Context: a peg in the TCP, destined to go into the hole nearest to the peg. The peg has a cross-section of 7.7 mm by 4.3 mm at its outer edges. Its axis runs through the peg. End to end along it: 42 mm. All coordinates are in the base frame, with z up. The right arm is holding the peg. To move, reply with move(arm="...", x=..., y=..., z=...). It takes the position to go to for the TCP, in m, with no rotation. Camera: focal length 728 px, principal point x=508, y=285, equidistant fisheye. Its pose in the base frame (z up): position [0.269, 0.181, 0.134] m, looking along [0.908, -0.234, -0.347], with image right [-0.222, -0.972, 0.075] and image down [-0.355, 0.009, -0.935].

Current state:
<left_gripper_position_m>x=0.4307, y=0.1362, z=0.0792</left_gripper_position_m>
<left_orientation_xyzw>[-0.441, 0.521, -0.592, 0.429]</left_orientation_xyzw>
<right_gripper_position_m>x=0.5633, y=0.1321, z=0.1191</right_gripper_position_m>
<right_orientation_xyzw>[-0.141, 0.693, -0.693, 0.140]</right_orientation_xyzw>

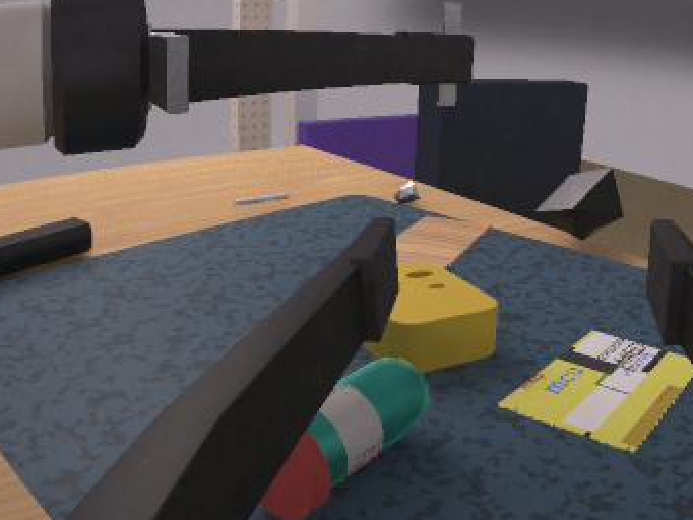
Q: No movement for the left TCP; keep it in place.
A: move(arm="left", x=0.4307, y=0.1362, z=0.0792)
